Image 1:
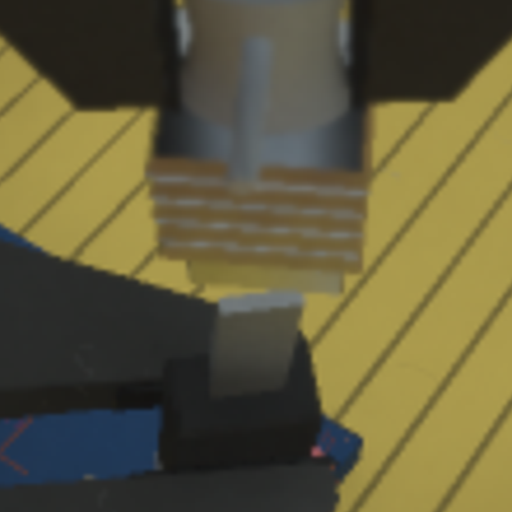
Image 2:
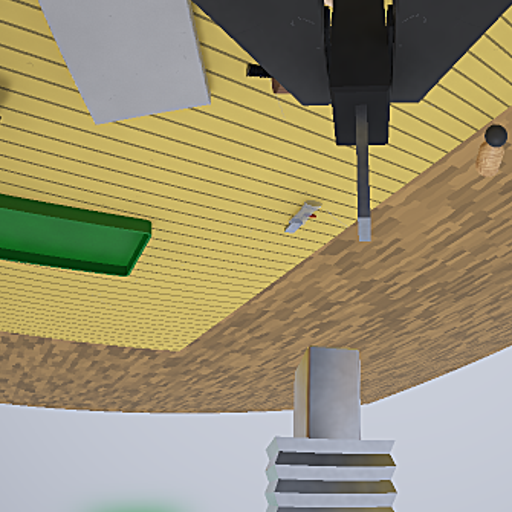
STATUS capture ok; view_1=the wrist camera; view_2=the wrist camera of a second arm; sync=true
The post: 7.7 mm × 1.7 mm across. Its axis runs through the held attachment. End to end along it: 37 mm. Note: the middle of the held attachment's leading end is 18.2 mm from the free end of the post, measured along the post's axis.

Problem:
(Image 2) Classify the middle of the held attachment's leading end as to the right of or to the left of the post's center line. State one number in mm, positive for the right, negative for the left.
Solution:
-5.3
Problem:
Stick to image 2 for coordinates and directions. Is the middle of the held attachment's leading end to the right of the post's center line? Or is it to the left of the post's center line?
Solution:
left
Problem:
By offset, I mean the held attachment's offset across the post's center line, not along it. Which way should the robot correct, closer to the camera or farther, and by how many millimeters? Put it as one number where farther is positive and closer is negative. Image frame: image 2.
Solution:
+1.8 mm
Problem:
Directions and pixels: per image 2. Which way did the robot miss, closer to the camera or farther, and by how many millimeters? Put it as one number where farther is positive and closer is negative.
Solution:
-1.8 mm
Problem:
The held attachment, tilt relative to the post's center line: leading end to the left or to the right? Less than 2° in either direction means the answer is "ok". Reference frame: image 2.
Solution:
ok
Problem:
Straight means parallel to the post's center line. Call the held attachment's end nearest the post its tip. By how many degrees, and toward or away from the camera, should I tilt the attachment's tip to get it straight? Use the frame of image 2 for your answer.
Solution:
6 degrees, toward the camera.
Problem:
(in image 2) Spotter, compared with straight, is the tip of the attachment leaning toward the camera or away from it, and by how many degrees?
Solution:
Away from the camera, 6°
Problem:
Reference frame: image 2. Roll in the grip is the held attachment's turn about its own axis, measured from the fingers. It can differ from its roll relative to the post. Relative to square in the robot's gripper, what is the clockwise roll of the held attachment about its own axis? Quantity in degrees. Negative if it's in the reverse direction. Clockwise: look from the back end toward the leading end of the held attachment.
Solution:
7
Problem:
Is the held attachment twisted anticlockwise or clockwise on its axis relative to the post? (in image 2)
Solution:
clockwise
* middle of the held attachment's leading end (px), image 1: (269, 257)
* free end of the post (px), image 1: (261, 300)
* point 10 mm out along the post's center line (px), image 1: (272, 246)
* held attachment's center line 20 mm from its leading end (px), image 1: (265, 116)
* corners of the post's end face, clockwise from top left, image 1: (217, 297), (301, 287), (305, 304), (220, 314)
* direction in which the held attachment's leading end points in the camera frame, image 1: [0.01, 0.37, 0.93]
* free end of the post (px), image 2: (364, 230)
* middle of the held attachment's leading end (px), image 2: (324, 360)
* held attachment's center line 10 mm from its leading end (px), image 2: (324, 441)
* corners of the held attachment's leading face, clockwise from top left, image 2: (308, 344), (360, 347), (338, 374), (294, 371)
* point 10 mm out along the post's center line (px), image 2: (366, 300)
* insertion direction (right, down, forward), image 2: [-0.03, -0.88, 0.48]
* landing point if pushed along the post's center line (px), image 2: (325, 225)
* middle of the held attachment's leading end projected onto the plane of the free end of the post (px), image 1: (249, 356)
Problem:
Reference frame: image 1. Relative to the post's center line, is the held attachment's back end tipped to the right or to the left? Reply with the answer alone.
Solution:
left
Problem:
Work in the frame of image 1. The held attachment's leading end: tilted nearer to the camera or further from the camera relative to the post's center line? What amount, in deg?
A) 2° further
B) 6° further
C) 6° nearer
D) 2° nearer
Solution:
A
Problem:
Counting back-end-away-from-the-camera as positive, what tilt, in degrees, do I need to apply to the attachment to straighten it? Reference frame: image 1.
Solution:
2 degrees
